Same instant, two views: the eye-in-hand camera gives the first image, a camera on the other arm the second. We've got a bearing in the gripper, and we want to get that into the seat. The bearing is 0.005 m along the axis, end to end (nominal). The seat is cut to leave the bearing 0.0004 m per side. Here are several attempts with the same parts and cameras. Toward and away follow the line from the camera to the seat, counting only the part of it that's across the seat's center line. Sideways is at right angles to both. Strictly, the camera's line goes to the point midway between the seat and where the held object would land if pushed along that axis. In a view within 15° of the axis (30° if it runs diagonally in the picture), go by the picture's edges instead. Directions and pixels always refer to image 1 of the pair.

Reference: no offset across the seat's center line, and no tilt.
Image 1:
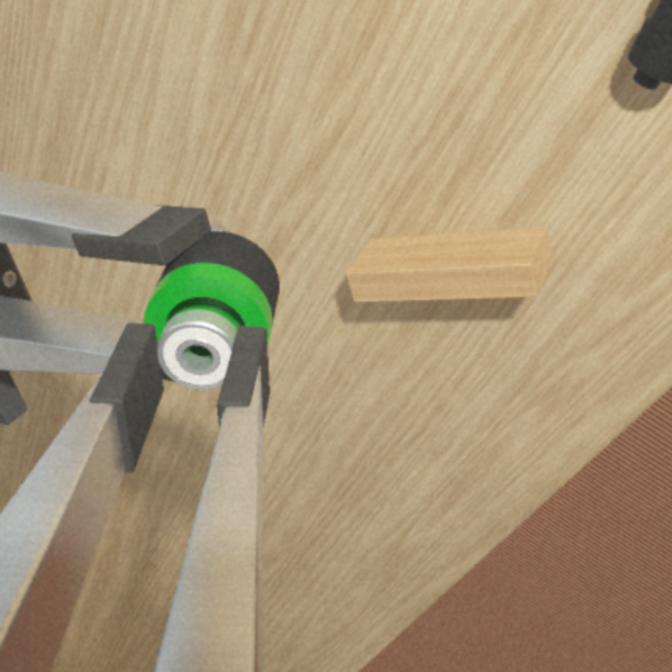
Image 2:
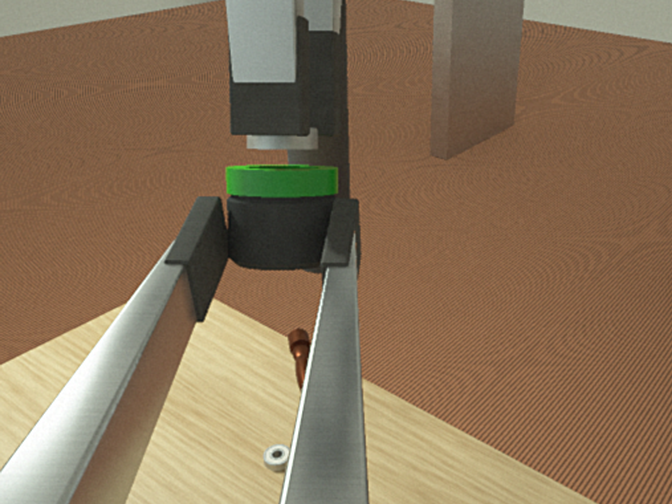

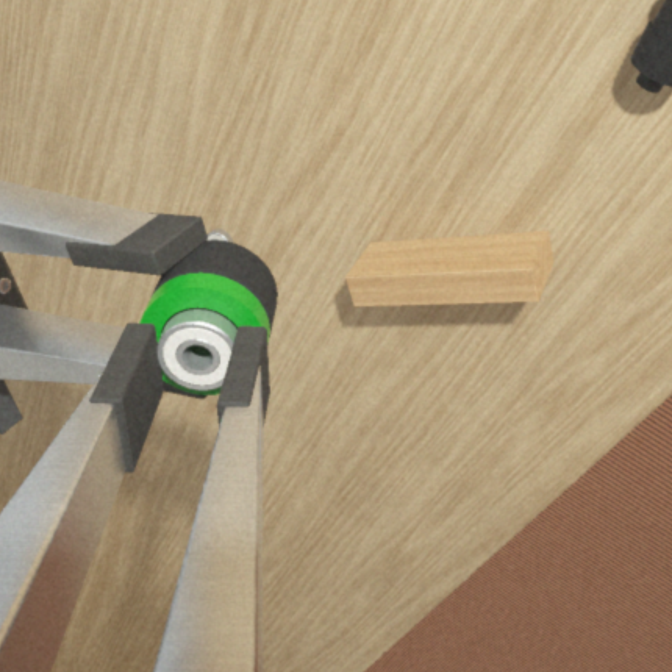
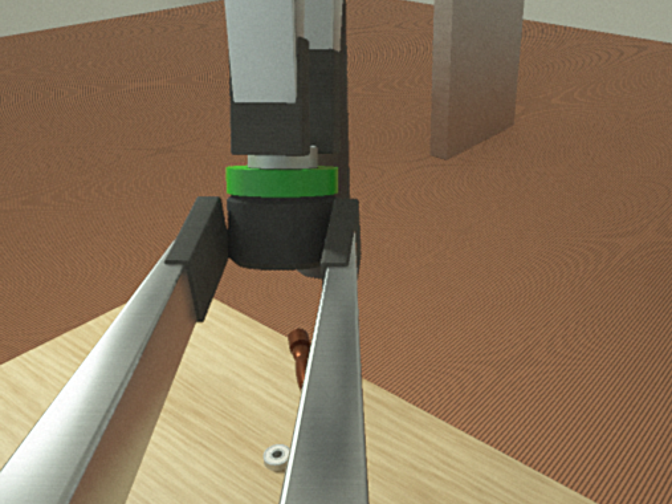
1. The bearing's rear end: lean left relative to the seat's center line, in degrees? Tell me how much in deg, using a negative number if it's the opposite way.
0.0
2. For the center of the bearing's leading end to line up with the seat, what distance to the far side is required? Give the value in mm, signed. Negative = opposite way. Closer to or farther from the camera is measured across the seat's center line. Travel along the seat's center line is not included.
0
